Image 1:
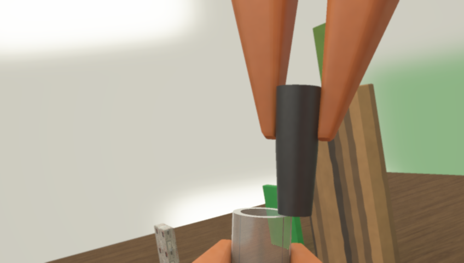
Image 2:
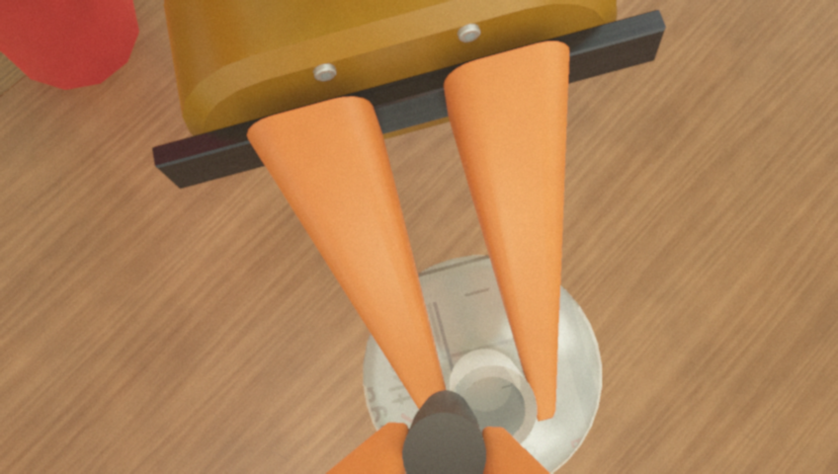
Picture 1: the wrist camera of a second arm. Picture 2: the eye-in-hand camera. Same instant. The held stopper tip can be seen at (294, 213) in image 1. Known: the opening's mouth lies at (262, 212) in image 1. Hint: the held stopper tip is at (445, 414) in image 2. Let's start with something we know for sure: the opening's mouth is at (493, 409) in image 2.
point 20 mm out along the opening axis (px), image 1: (264, 145)
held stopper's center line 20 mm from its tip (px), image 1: (296, 146)
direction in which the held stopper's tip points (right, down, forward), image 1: [-0.03, 1.00, -0.01]
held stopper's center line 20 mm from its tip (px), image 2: (445, 433)
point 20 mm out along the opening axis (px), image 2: (499, 427)
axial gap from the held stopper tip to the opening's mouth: 0 mm
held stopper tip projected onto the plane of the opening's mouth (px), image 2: (445, 414)
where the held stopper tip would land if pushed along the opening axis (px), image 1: (294, 214)
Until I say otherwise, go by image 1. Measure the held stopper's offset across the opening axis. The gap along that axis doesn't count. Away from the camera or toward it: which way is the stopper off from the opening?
toward
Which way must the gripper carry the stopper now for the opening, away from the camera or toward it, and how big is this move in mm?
Away from the camera, 1 mm.
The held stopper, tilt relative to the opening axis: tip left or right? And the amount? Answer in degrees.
0°
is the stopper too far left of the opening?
no
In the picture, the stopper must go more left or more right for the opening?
More left
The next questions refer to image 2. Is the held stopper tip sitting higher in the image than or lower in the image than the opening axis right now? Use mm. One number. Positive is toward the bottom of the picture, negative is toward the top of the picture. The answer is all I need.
1
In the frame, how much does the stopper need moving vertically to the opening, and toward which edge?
1 mm, toward the top edge
